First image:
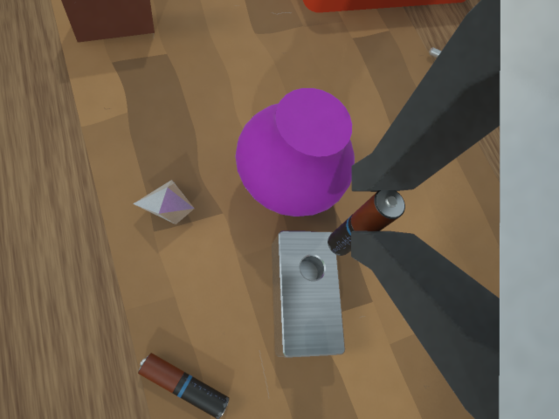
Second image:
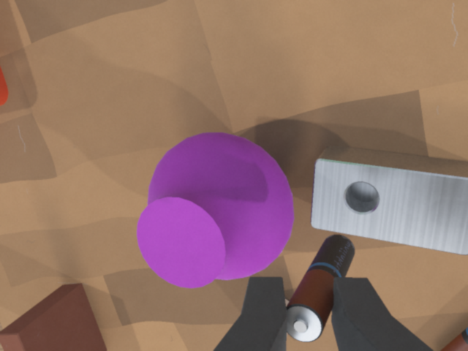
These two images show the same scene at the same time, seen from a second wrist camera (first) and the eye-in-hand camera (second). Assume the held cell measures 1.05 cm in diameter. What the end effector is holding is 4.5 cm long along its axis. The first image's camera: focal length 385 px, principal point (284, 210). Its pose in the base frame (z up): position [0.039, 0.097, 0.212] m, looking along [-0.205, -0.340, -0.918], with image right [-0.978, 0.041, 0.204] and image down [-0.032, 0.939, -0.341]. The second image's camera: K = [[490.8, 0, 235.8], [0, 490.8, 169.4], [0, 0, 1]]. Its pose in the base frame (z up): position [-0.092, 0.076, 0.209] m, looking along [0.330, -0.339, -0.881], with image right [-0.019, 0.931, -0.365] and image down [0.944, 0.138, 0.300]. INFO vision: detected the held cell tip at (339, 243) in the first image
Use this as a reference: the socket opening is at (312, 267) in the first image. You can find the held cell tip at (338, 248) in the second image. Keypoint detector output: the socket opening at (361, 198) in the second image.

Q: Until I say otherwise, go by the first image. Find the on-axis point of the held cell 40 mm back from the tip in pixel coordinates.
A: (384, 207)
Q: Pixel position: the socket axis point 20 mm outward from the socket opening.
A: (324, 259)
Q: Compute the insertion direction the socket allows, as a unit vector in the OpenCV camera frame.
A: [-0.20, 0.34, 0.92]
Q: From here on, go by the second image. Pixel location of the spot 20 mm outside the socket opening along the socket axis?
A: (353, 217)
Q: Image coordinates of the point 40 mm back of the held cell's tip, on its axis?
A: (305, 315)
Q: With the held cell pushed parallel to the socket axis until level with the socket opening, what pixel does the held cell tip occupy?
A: (358, 200)
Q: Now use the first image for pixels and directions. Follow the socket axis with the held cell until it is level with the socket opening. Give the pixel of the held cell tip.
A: (310, 266)
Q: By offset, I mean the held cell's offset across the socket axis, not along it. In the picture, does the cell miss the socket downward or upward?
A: It misses upward in the picture.
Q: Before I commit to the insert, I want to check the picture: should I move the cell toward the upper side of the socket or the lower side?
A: Move it toward the lower side in the picture.
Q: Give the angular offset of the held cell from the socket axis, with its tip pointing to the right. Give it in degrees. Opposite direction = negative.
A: -1
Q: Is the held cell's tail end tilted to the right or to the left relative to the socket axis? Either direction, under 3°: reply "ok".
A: ok
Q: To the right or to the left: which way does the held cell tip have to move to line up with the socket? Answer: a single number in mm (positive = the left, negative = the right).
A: -1.0
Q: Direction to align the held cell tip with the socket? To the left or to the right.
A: right
